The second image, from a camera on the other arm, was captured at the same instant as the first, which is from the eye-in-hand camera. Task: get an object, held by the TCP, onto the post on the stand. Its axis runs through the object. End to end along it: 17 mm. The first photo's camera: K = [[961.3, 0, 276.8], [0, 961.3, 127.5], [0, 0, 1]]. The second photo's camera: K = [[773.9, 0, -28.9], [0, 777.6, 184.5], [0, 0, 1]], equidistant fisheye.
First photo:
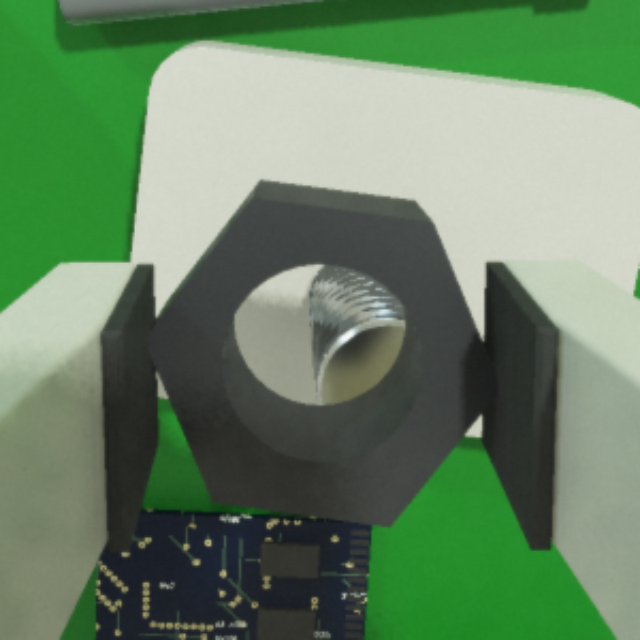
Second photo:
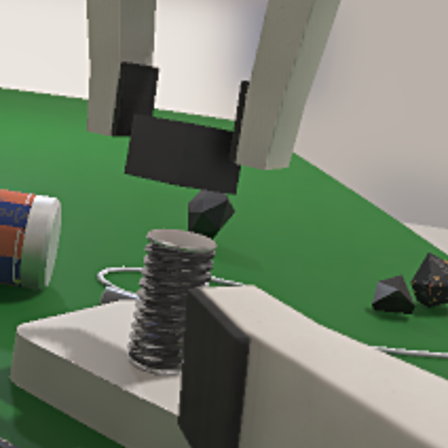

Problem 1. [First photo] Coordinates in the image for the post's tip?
[388, 389]
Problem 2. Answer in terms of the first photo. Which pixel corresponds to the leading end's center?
[319, 321]
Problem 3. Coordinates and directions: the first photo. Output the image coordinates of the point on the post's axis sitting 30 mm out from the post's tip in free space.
[420, 514]
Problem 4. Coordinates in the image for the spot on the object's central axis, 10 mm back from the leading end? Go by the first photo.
[320, 344]
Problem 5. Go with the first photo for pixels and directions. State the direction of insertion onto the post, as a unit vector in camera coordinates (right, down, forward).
[0.00, -0.16, 0.99]
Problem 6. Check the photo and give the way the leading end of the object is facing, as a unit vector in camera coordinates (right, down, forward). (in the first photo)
[0.03, -0.06, 1.00]
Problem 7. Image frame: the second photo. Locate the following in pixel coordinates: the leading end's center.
[181, 183]
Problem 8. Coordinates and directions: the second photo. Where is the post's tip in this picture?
[182, 237]
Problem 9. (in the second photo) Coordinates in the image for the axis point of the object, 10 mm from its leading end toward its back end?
[187, 148]
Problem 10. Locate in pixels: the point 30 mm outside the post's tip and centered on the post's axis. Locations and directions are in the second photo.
[200, 127]
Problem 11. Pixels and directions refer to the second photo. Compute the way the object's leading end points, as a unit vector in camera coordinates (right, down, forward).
[-0.16, 0.98, 0.10]
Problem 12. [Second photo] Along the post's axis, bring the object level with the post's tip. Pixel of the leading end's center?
[175, 223]
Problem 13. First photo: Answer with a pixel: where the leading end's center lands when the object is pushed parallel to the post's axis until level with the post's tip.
[315, 288]
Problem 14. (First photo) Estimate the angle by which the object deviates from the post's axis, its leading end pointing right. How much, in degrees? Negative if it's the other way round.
0
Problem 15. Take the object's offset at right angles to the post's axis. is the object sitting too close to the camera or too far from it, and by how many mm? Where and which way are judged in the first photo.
too close to the camera, 15.8 mm
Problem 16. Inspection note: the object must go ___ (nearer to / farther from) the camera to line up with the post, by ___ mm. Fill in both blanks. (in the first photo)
Farther from, 15.8 mm
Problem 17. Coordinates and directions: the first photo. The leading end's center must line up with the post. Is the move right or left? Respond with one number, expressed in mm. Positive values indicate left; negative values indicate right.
-6.9
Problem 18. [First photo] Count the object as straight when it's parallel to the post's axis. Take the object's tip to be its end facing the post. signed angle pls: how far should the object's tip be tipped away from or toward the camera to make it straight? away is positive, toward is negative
-6°
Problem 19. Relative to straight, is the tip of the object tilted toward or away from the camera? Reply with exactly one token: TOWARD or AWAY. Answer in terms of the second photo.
TOWARD
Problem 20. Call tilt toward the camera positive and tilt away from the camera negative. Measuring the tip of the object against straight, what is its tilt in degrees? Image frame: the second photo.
+6°
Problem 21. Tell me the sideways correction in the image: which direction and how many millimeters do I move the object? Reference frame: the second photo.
Right, 2.8 mm
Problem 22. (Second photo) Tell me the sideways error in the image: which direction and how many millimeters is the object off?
Left, 2.8 mm
